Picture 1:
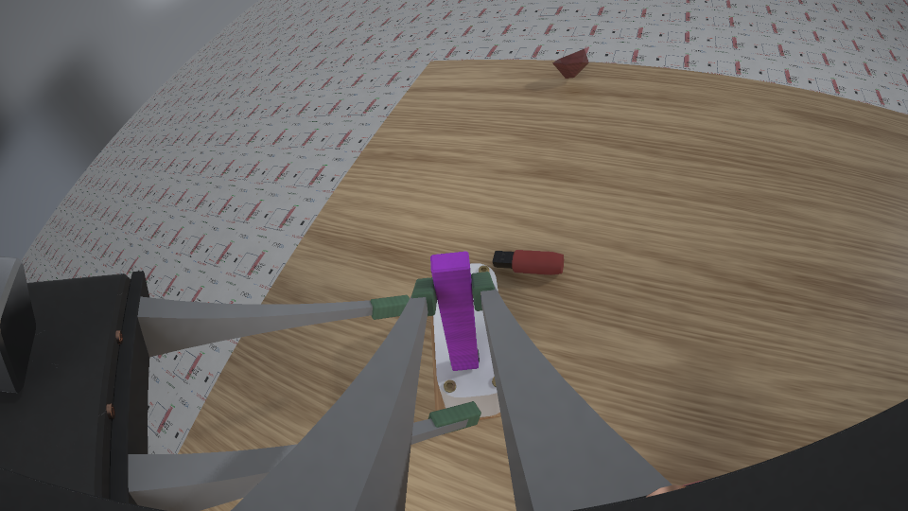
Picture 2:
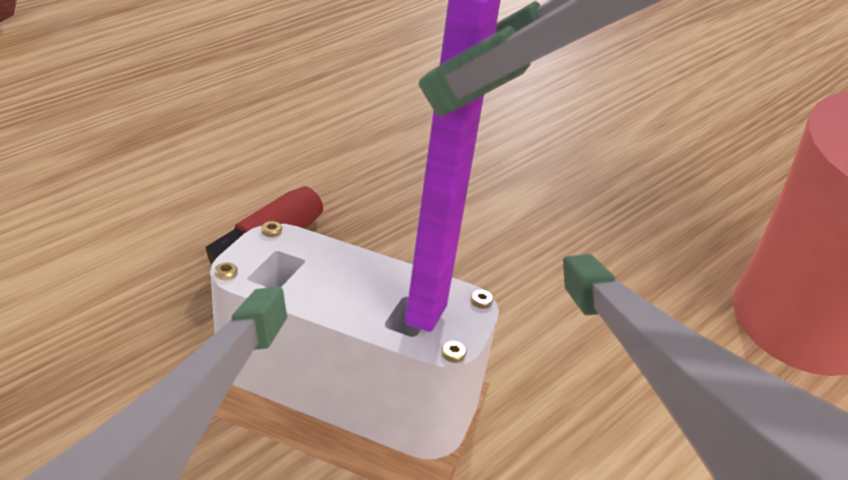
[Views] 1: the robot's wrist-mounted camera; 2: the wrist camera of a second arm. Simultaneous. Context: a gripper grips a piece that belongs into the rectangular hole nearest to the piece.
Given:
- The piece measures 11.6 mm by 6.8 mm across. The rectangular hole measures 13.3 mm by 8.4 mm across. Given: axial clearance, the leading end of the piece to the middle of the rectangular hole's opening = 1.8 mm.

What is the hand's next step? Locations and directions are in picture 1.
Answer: Move the piece 4.0 mm away from the viewer. Then slide it straight in.
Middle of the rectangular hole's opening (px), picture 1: x=464, y=356
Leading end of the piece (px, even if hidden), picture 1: x=465, y=363
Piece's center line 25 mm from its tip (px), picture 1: x=461, y=337
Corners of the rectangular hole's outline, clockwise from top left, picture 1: x=448, y=350, x=478, y=347, x=480, y=364, x=450, y=367
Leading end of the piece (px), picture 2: x=426, y=315
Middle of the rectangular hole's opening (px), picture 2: x=409, y=316
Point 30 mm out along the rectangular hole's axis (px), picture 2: x=424, y=209
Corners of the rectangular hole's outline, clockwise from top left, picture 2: x=403, y=294, x=435, y=305, x=415, y=338, x=381, y=326
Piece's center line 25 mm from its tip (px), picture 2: x=440, y=226
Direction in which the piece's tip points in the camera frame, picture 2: [-0.12, 0.82, 0.56]
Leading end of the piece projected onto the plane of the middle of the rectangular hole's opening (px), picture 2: x=425, y=321
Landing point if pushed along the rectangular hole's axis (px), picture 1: x=465, y=365
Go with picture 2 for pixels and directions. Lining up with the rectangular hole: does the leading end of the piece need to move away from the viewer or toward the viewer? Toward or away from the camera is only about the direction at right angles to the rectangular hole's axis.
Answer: Away
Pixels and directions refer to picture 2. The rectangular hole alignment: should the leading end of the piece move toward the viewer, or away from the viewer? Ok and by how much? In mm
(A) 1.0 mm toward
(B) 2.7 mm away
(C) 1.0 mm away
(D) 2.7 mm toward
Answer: C
